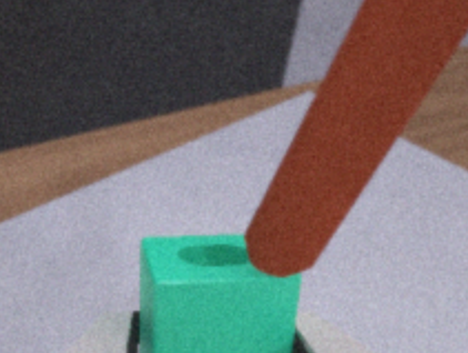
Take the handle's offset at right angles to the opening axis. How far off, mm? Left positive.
-9.6 mm
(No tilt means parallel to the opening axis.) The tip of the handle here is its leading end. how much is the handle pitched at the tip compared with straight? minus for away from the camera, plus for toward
-19°
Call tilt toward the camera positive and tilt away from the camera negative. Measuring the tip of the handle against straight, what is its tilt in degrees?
-19°
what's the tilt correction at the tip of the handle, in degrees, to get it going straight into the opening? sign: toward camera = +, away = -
+19°
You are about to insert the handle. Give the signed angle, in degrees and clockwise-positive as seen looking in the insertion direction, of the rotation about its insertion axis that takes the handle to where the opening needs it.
-14°
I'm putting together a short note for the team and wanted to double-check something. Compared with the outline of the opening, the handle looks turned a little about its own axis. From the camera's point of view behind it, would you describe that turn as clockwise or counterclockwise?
Clockwise
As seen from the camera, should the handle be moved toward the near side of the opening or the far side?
far
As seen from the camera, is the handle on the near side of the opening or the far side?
near
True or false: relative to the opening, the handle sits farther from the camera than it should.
False
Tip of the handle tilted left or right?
Left
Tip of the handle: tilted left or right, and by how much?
Left by 18°
